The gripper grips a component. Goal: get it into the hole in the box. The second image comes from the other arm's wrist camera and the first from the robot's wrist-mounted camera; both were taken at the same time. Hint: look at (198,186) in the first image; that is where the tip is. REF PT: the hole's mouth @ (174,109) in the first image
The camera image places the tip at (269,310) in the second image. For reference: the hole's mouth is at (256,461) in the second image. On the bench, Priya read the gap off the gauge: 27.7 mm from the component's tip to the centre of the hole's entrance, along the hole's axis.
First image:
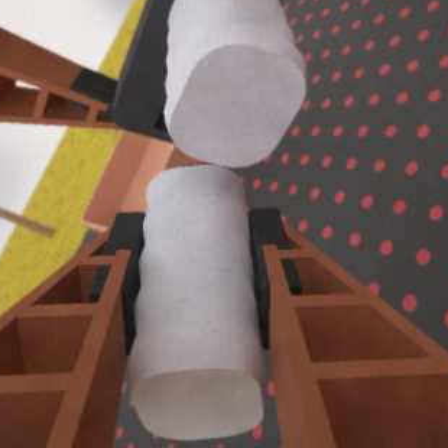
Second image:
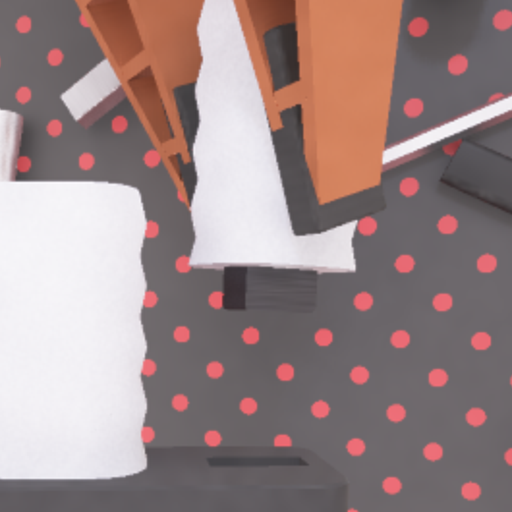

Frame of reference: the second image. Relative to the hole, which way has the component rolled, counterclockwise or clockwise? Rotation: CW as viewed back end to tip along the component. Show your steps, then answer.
Across its tip, its midline runs from (235,309) to (301,311)
Matched to the hole, that would run from (226,309) to (311,312)
So it's rolled about 29° counterclockwise
Final answer: Counterclockwise

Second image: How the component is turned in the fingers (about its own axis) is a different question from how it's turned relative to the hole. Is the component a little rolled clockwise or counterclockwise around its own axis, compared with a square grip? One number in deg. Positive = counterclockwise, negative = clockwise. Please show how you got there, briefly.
Across its tip, its midline runs from (235,309) to (301,311)
Square in the fingers, that would run from (232,309) to (303,312)
So it's rolled about 6° counterclockwise
Final answer: 6

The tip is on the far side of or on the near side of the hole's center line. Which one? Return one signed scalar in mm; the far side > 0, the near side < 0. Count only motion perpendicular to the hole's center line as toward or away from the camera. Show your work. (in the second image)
The second image: tip at (269,310), hole at (256,461)
The first image: tip at (198,186), hole at (174,109)
Let g be the gap along the axis, d the offset away from the second image's camera, and s the offset to the right in the second image
s ≈ 1.9 mm
In the second image it looks 28.9 mm out along the axis: 0.98 g + 0.22 d = 28.9
In the first image it looks 6.6 mm across the axis (right is positive): 0.86 d - 0.51 s = 6.6
Solving: g = 27.5 mm, d = 8.8 mm
Final answer: 8.8

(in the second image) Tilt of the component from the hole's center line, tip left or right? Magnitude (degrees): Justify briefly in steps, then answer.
Tip at (269,310)
20 mm back along its center line: (275,204)
If it were straight, that would be at (271,204)
The difference has a component of 3.9 px right
At about 5.38 px/mm, that's 3.9 / 5.38 = 0.7 mm
Its back end leans asin(0.7 / 20) = 2° that way, so its tip points left
Final answer: Left, 2 degrees

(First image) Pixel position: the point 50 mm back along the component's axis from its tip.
(199,374)

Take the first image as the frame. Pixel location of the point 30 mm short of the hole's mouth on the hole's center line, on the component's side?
(173,175)

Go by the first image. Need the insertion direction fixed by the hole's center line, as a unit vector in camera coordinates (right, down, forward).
[-0.08, -0.58, 0.81]

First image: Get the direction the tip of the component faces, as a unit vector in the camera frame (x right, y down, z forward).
[-0.05, -0.60, 0.80]

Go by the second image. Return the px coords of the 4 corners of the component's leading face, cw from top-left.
(224,309), (289,311), (312,312), (246,310)

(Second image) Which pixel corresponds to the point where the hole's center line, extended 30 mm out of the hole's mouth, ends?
(259,297)

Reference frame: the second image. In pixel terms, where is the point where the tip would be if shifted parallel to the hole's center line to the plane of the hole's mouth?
(266,452)

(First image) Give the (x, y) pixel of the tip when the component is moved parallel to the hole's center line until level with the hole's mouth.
(195,125)

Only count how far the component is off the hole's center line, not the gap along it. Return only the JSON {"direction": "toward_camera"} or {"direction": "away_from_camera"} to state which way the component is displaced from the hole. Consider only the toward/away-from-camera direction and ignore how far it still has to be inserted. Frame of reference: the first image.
{"direction": "away_from_camera"}

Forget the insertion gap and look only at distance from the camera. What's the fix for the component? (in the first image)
Move it toward the camera.
